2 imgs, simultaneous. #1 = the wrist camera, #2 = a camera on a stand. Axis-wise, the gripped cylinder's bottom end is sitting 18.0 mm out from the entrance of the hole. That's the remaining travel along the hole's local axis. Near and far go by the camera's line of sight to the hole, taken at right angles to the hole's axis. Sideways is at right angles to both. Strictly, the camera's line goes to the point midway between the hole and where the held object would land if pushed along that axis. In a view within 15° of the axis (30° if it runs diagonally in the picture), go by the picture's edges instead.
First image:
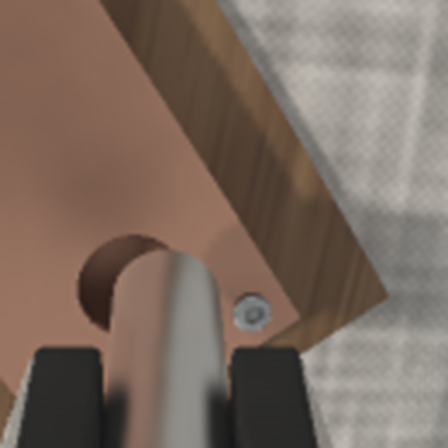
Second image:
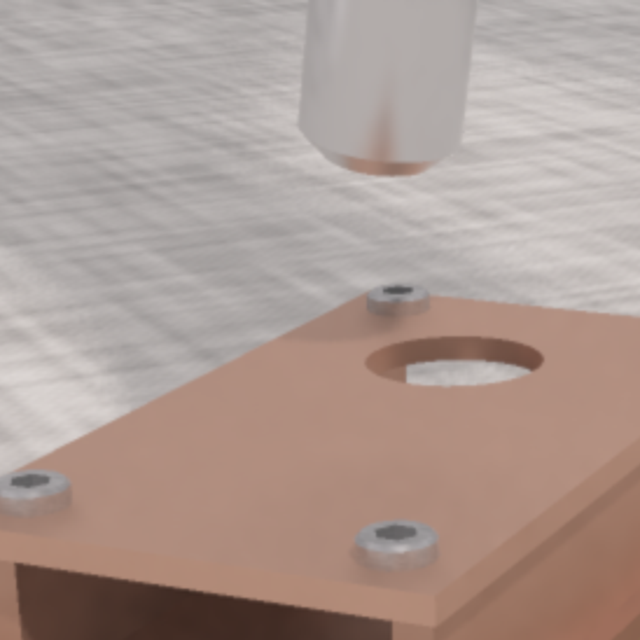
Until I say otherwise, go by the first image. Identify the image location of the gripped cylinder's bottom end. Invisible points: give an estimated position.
(166, 293)

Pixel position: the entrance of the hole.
(131, 286)

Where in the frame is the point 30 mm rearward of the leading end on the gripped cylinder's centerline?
(166, 410)

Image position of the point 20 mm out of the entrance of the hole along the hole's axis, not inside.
(160, 344)

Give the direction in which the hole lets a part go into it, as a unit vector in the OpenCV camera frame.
[-0.20, -0.46, 0.87]

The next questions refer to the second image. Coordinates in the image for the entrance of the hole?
(454, 360)

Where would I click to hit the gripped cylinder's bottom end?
(377, 155)

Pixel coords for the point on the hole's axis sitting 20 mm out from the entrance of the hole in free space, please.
(448, 124)

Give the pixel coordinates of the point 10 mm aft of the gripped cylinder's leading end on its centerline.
(389, 36)

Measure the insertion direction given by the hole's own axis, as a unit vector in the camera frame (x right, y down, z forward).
[0.00, 0.94, 0.35]

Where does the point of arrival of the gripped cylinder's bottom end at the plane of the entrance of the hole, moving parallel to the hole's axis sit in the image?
(385, 369)

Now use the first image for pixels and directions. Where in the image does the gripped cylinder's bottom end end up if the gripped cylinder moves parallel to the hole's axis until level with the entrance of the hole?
(139, 244)

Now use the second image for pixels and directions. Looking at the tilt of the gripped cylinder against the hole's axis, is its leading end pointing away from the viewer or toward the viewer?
away

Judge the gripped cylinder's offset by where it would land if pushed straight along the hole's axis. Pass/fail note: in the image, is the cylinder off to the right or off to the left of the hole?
Off to the left

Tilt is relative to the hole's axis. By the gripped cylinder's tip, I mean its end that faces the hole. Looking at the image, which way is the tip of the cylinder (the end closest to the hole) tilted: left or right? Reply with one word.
left

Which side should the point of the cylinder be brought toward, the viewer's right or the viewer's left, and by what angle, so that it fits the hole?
The viewer's right, 8°

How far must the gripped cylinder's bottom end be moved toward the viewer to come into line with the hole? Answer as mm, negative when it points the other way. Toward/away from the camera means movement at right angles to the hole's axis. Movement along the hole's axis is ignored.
-2

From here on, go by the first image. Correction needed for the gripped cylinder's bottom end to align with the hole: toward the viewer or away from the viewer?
away

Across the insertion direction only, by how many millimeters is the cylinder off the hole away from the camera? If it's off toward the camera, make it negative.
-5 mm
